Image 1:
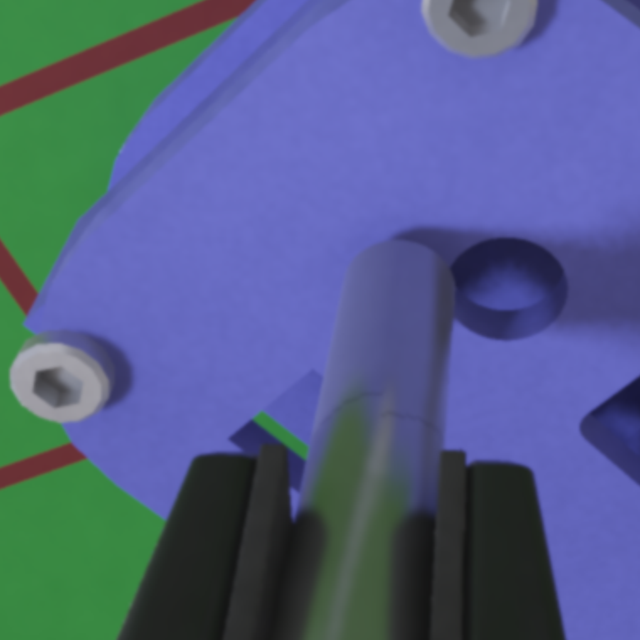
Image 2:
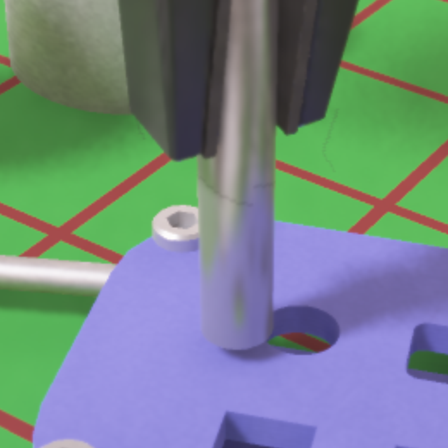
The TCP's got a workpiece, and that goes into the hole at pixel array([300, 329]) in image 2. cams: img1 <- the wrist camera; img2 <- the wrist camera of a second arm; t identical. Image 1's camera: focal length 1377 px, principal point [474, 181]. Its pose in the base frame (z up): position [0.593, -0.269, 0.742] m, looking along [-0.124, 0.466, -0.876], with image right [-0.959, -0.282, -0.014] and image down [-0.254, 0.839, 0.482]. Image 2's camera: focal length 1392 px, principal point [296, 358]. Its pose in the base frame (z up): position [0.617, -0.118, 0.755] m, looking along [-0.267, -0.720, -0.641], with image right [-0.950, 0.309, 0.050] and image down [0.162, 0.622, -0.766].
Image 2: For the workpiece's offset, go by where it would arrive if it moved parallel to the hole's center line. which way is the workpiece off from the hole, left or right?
left
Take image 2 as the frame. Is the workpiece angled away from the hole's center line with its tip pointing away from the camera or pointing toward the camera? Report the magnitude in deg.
Toward, 1°
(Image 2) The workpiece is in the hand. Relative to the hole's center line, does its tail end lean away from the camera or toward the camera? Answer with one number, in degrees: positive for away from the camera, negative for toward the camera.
1
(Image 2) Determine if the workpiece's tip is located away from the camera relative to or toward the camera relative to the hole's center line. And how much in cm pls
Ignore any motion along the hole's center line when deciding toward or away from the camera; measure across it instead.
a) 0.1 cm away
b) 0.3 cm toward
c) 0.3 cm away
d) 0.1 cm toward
b
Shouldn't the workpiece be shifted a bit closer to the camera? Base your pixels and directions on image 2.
No
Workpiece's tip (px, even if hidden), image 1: [399, 285]
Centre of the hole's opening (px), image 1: [506, 290]
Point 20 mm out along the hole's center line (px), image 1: [508, 499]
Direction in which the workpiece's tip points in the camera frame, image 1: [0.02, -0.45, 0.89]
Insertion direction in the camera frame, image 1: [0.01, -0.48, 0.88]
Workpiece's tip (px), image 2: [236, 330]
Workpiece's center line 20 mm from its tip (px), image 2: [236, 154]
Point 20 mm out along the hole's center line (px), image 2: [311, 161]
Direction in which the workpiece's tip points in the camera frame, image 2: [-0.02, 0.78, 0.62]
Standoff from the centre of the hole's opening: 0.2 cm
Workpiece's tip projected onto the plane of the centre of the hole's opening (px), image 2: [236, 344]
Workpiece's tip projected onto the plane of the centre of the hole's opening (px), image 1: [401, 271]
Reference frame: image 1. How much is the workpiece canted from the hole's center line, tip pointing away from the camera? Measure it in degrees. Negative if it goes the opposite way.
2
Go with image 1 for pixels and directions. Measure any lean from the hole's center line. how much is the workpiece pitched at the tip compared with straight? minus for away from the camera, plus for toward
-2°
